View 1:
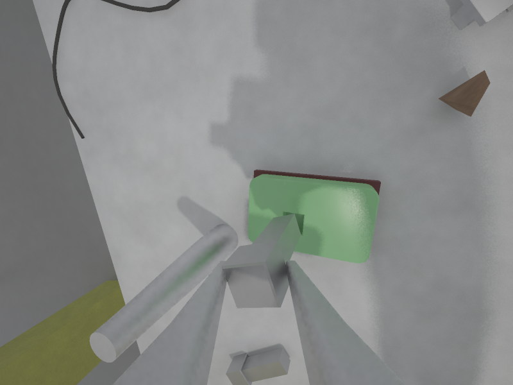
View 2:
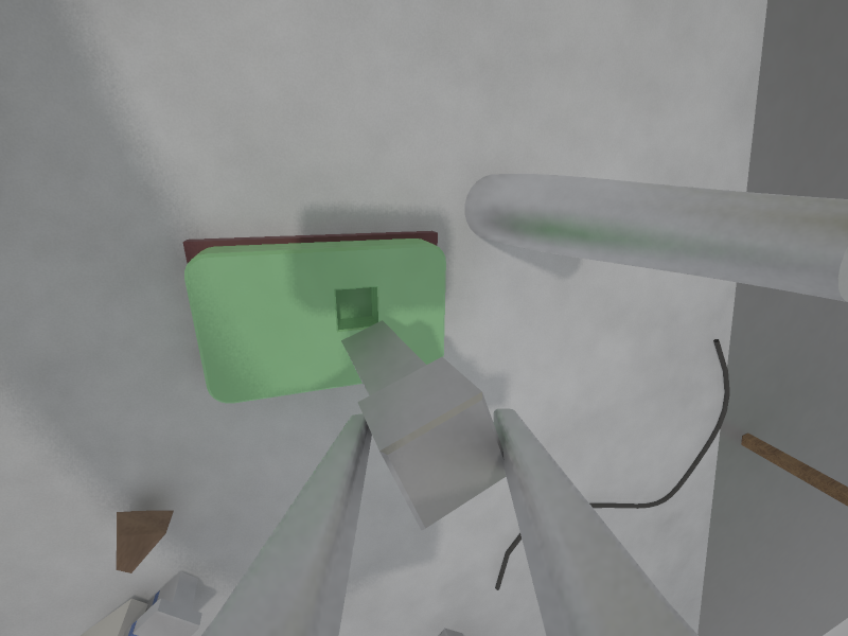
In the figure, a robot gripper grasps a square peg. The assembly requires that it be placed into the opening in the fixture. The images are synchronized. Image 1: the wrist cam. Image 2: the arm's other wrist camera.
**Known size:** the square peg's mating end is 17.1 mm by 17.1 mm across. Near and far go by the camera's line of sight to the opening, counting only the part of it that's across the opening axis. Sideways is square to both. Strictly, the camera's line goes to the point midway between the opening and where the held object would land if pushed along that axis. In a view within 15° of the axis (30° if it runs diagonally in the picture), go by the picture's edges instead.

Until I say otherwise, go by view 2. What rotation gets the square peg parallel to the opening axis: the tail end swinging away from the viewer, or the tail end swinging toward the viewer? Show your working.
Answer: If it were straight, the square peg would be seen about 26° from end-on
It's seen about 24° from end-on
Its tail end leans 26 - 24 = 2° toward the viewer, so its tip points away from the viewer
=> Away
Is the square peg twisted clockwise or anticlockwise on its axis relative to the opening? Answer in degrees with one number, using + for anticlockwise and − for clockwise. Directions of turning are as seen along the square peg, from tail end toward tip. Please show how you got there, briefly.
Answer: Across its tip, its midline runs from [350, 359] to [390, 339]
Matched to the opening, that would run from [348, 352] to [392, 346]
So it's rolled about 21° anticlockwise
=> 21
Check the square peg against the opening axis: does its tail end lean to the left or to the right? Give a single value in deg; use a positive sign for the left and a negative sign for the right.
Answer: -3
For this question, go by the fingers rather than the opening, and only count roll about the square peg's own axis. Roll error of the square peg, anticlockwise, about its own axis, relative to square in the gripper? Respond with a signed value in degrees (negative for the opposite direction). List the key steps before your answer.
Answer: Across its tip, its midline runs from [350, 359] to [390, 339]
Square in the fingers, that would run from [348, 353] to [392, 345]
So it's rolled about 19° anticlockwise
=> 19
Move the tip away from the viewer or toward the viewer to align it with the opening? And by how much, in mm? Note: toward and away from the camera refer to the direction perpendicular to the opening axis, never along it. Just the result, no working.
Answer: 7.1 mm toward
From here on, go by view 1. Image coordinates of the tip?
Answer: [287, 226]
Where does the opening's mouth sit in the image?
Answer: [292, 223]
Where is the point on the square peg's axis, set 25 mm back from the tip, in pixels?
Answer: [277, 241]
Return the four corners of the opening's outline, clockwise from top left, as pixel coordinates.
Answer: [283, 212], [304, 215], [302, 234], [281, 231]
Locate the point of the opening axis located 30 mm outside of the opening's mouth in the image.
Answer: [285, 236]
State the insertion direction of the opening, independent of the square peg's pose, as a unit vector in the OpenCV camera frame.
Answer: [0.32, -0.22, 0.92]
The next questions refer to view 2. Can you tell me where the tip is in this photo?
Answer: [371, 349]
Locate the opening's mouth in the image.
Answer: [357, 308]
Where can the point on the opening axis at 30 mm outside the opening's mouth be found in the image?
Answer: [371, 332]
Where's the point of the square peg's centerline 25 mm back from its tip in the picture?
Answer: [389, 374]
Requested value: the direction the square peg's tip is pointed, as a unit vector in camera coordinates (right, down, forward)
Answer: [-0.36, -0.26, 0.90]
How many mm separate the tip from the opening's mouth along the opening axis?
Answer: 27.4 mm
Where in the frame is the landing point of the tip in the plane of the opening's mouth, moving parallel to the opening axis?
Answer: [358, 325]
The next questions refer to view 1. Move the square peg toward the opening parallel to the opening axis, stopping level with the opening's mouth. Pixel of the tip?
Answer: [293, 215]
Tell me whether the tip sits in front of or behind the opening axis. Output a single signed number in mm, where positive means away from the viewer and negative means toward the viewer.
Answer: -7.2
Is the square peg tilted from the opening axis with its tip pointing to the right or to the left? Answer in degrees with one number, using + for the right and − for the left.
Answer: 1
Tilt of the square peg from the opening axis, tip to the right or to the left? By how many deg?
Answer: 1° right
